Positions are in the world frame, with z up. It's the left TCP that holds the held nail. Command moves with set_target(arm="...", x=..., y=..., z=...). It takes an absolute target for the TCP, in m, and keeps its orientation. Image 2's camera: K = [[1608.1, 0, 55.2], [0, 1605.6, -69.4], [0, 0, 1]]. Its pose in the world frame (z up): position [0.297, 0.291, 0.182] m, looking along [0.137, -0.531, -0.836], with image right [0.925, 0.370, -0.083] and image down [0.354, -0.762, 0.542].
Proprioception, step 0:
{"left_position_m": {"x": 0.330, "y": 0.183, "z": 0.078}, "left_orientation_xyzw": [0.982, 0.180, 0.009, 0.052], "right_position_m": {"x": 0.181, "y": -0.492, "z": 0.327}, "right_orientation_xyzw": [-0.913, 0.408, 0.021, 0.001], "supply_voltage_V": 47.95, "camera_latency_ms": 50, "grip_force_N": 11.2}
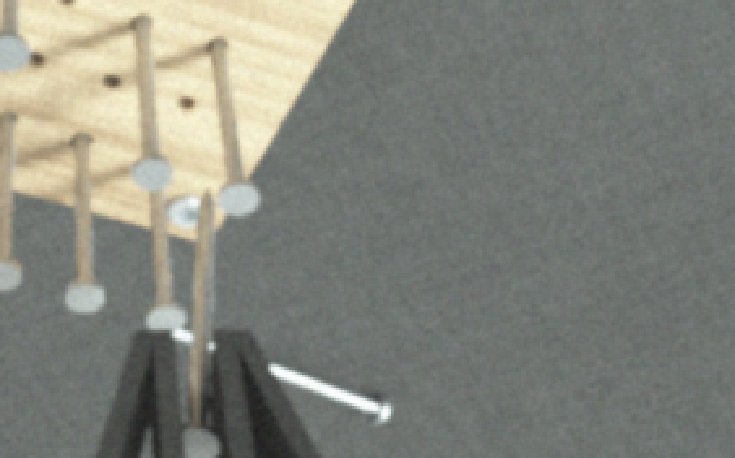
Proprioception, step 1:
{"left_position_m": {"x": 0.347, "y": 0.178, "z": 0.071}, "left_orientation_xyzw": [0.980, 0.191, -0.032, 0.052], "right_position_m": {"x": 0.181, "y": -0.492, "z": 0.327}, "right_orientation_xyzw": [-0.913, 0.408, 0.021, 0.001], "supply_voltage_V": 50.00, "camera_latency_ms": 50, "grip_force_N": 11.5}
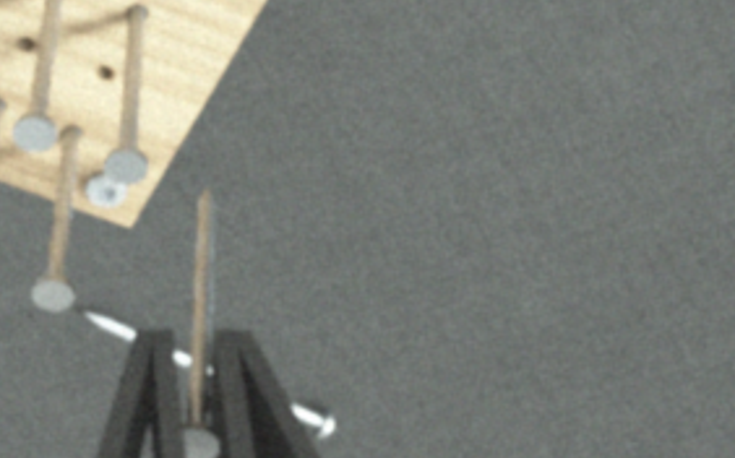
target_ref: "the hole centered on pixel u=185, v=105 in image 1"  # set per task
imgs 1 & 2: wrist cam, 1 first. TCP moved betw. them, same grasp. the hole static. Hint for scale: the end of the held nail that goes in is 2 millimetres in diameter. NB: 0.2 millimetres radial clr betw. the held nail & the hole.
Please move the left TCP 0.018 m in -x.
set_target(arm="left", x=0.329, y=0.178, z=0.071)

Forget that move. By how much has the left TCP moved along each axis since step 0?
{"x": 0.017, "y": -0.005, "z": -0.007}
